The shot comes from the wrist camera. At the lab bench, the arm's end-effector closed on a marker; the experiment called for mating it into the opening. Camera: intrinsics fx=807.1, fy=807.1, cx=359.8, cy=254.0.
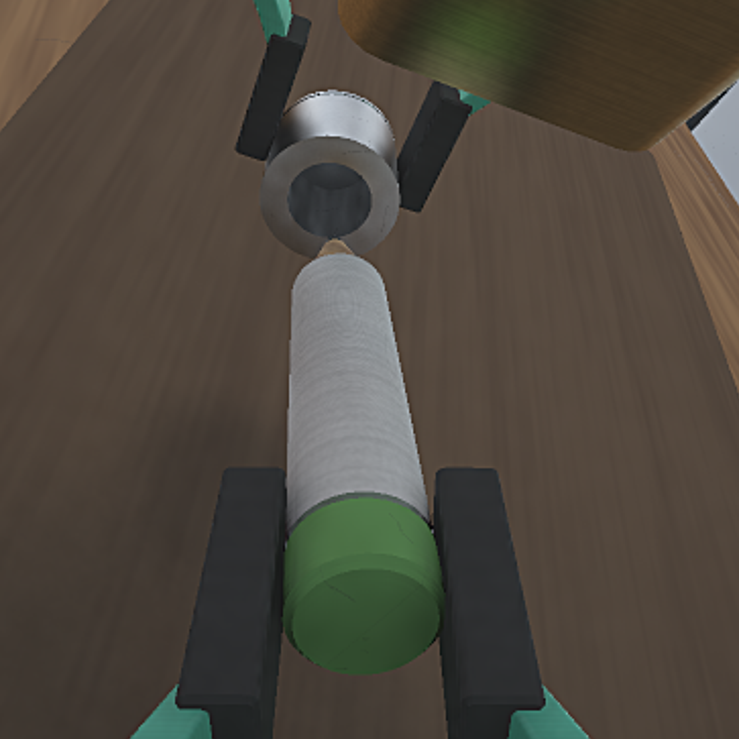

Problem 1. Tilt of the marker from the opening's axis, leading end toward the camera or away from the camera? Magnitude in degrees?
away, 6.9°
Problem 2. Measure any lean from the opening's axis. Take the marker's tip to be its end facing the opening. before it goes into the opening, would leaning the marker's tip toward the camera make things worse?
no
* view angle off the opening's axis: 27.6°
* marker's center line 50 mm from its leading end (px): (344, 366)
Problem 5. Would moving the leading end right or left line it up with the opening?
left
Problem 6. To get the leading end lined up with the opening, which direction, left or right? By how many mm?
left, 1.4 mm
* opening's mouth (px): (329, 201)
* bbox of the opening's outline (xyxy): [287, 162, 371, 237]
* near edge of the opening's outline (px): (332, 162)
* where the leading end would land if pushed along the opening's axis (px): (333, 235)
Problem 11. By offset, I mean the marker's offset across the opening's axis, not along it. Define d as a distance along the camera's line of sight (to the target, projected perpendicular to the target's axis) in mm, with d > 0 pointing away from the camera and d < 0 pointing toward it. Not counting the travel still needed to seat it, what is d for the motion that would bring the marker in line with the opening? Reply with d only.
-8.0
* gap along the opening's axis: 1.1 mm
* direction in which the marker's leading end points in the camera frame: [-0.06, -0.42, 0.91]
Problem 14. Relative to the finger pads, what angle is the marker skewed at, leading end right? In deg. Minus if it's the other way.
-3.7
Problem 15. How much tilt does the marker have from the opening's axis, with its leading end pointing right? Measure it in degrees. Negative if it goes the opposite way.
-3.2
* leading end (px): (333, 237)
